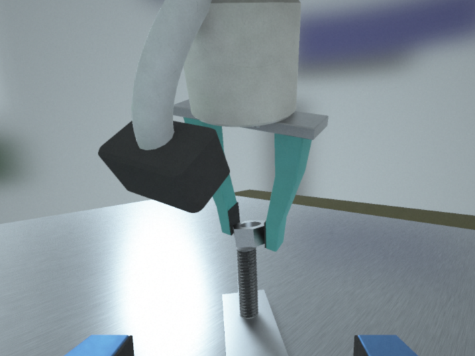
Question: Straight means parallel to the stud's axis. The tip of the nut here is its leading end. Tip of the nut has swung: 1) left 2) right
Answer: 2
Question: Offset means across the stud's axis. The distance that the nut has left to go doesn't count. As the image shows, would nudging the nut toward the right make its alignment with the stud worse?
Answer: Yes
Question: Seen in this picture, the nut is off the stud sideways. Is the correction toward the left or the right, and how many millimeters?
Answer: Toward the left, 4.8 mm
